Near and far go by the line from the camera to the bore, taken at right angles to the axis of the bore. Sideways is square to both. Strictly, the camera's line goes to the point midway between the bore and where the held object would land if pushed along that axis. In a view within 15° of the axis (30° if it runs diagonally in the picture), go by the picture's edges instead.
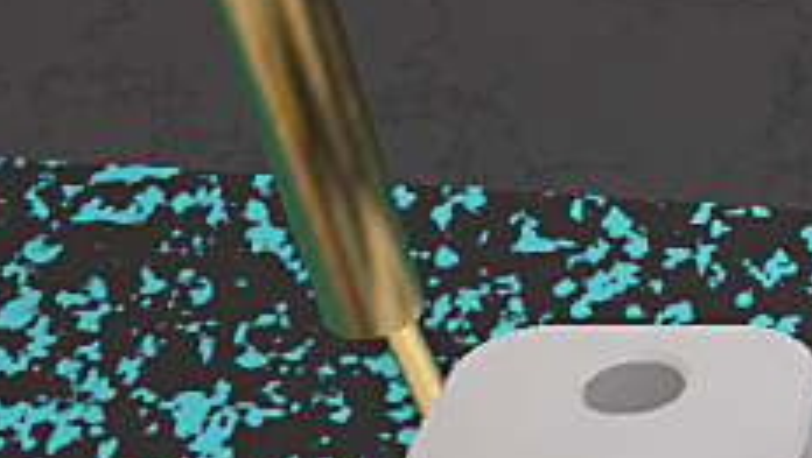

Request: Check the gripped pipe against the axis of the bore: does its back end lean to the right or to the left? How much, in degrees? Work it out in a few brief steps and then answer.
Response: Tip at [375, 311]
20 mm back along its center line: [308, 102]
If it were straight, that would be at [316, 93]
The difference has a component of 8.5 px to the left
At about 13.73 px/mm, that's 8.5 / 13.73 = 0.6 mm
Its back end leans asin(0.6 / 20) = 2° that way, so its tip points to the right
So: Left, 2°

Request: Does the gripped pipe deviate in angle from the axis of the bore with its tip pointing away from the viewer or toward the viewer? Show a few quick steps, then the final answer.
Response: If it were straight, the gripped pipe would be seen about 62° from end-on
It's seen about 58° from end-on
Its back end leans 62 - 58 = 4° toward the viewer, so its tip points away from the viewer
So: Away

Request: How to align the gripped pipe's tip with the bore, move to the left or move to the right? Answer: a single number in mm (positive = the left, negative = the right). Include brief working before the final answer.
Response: Tip at [375, 311], bore at [633, 381]
Gap along the axis ≈ 7.4 mm
Pushed straight in, it lands at [395, 382]
Its miss has a component of 232.5 px to the left
Scale that way ≈ 11.72 px/mm
Offset = 232.5 / 11.72 = 19.8 mm
So: -19.8
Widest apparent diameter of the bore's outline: 104 px
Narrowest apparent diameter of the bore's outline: 54 px
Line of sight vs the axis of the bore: 58°
